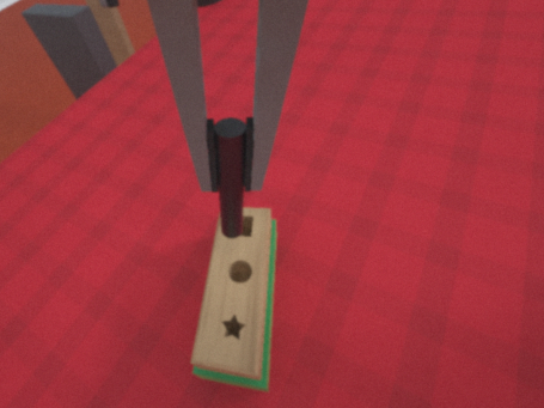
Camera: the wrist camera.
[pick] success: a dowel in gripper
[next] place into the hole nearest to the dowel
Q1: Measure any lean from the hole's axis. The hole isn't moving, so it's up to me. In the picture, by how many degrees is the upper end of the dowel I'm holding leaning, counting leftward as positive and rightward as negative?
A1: -8°
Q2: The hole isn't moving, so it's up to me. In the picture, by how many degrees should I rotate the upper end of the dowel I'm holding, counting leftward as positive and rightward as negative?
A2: 8°
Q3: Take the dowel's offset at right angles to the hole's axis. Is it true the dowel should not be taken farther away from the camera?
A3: Yes
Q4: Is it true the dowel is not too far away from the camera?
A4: No
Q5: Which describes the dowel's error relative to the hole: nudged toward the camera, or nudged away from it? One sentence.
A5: It's nudged away from the camera.
